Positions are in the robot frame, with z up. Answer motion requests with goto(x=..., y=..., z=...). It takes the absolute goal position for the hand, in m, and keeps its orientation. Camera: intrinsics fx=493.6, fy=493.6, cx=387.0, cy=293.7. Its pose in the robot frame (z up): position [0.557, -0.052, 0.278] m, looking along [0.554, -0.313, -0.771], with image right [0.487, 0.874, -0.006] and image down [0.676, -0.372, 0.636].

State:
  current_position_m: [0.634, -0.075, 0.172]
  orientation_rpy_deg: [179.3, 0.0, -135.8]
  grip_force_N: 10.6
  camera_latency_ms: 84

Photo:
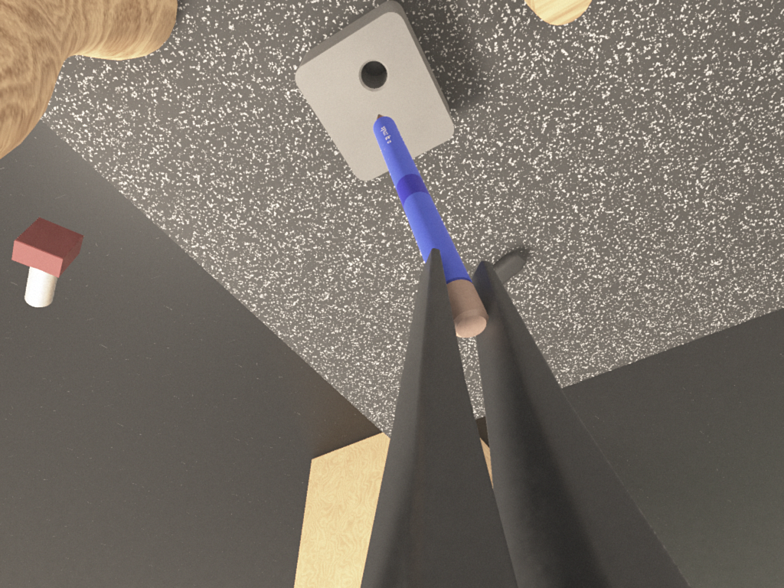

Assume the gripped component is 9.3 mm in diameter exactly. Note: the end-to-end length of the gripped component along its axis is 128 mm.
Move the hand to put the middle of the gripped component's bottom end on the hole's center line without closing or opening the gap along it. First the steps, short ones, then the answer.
Now at [0.634, -0.075, 0.172]
Move by [-0.006, 0.000, 0.000]
x: 0.634 - 0.006 = 0.628
y: -0.075 + 0.000 = -0.075
z: 0.172 + 0.000 = 0.172
=> goto(x=0.628, y=-0.075, z=0.172)
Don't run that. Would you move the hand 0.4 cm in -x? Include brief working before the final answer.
Now at [0.634, -0.075, 0.172]
Move by [-0.004, 0.000, 0.000]
x: 0.634 - 0.004 = 0.630
y: -0.075 + 0.000 = -0.075
z: 0.172 + 0.000 = 0.172
=> goto(x=0.630, y=-0.075, z=0.172)
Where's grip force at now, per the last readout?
10.6 N
